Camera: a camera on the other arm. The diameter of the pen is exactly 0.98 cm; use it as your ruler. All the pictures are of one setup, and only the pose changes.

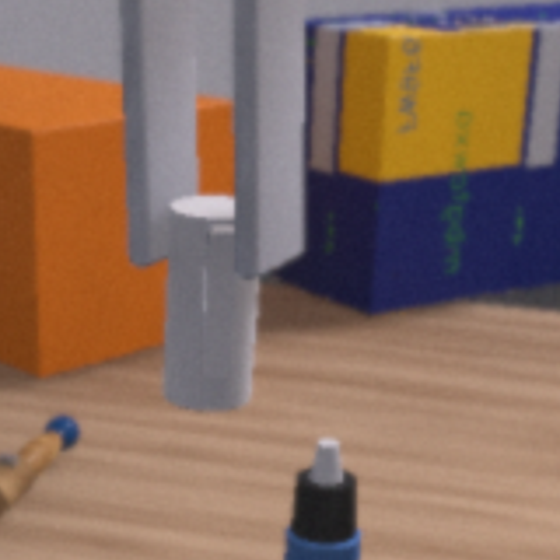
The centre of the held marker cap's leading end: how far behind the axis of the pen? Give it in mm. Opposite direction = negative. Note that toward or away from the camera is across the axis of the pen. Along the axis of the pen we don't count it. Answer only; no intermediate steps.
17
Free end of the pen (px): [328, 442]
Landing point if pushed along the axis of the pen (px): [206, 398]

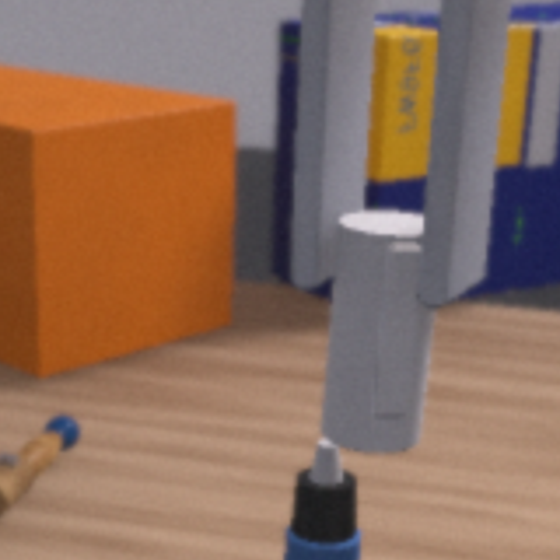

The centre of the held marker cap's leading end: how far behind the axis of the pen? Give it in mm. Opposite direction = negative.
-5
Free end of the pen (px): [328, 442]
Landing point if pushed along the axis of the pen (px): [368, 458]

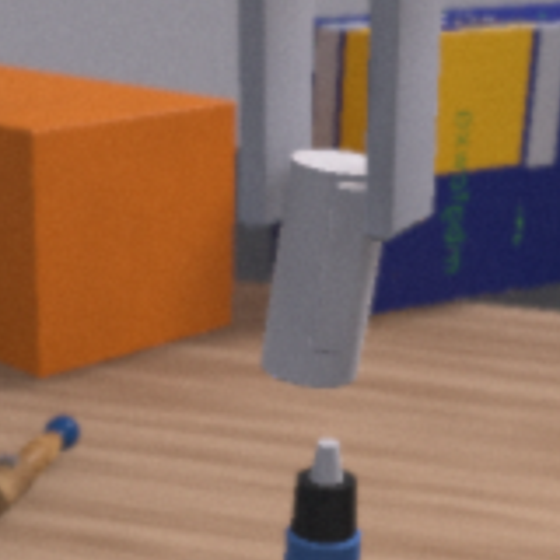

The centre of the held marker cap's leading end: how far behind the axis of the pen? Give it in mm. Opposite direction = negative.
2
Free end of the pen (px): [328, 442]
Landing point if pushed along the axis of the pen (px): [305, 437]

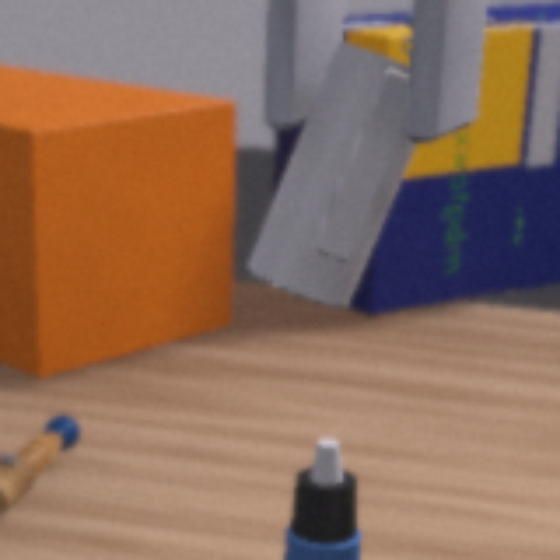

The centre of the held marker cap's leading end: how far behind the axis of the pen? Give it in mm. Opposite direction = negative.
-13
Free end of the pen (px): [328, 442]
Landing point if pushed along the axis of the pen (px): [288, 475]

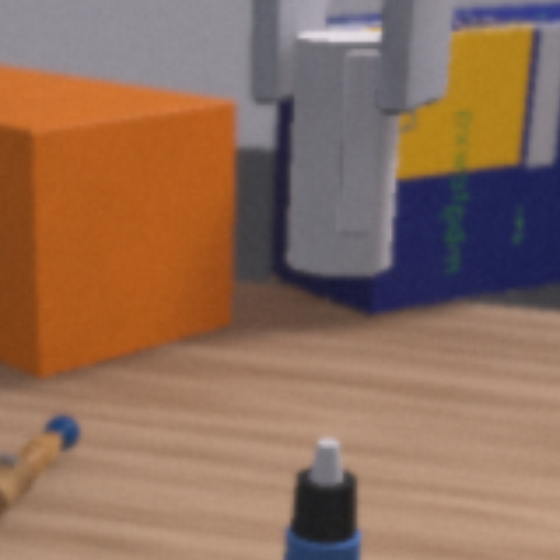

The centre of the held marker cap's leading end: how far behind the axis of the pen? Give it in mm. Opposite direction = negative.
0
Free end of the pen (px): [328, 442]
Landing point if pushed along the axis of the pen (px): [328, 442]
